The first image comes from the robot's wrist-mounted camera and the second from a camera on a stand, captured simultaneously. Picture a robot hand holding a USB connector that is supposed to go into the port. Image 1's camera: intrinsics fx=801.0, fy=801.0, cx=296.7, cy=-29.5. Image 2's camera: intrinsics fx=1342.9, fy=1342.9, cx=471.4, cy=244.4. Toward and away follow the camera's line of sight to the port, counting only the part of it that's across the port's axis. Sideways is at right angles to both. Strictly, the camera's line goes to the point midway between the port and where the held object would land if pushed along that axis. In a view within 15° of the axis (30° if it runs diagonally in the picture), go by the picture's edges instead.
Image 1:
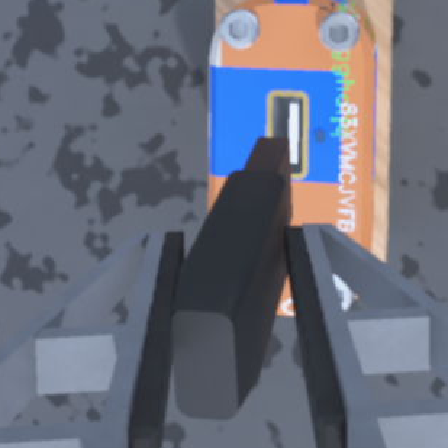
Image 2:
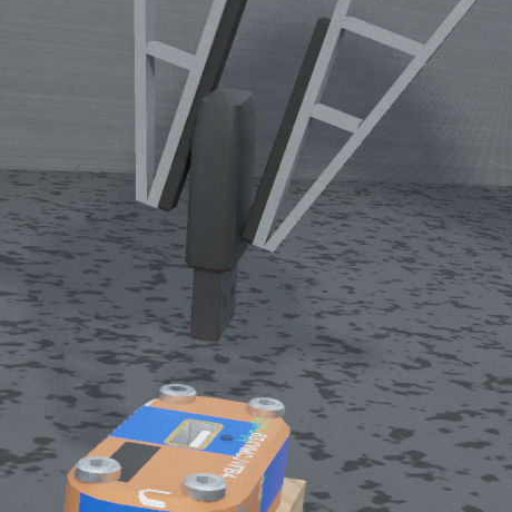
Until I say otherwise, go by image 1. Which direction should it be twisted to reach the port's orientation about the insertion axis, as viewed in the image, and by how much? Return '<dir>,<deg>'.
clockwise,1.7
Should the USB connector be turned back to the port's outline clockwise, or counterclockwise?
clockwise
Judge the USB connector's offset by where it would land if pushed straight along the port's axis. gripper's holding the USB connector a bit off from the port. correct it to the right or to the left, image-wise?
to the left
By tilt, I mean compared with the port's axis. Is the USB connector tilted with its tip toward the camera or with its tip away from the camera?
It's tilted 8.1° with its tip toward the camera.
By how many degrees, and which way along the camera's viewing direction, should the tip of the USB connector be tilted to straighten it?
8.1° away from the camera
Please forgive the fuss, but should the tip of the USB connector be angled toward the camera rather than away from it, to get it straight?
No
